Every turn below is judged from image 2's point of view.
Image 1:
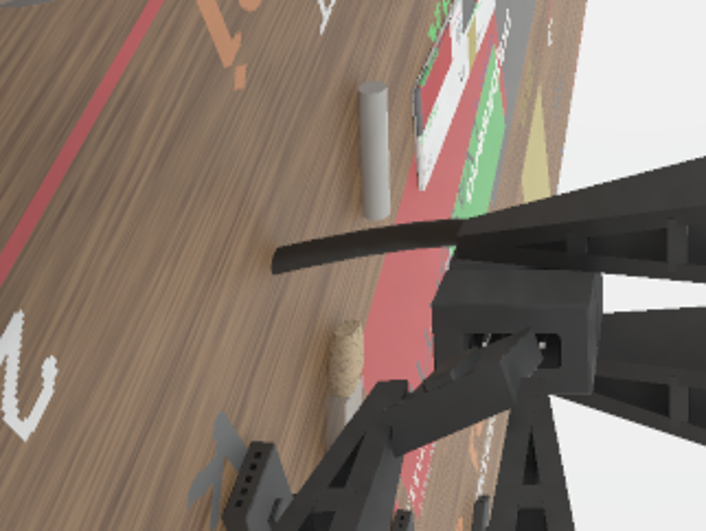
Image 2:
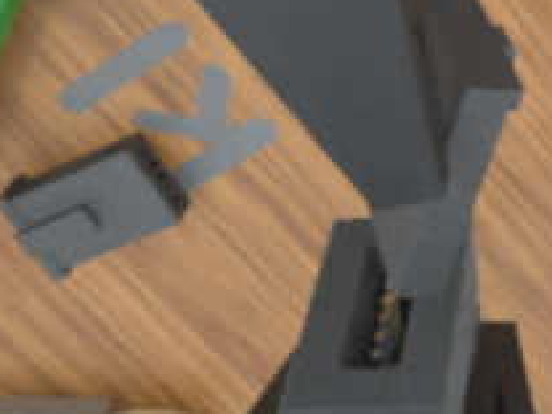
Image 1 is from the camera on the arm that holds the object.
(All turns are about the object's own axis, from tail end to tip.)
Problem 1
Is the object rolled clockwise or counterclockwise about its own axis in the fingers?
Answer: Counterclockwise
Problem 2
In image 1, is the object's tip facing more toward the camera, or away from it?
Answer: Away
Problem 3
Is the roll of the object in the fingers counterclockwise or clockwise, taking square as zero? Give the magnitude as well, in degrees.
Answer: 21.6 deg counterclockwise
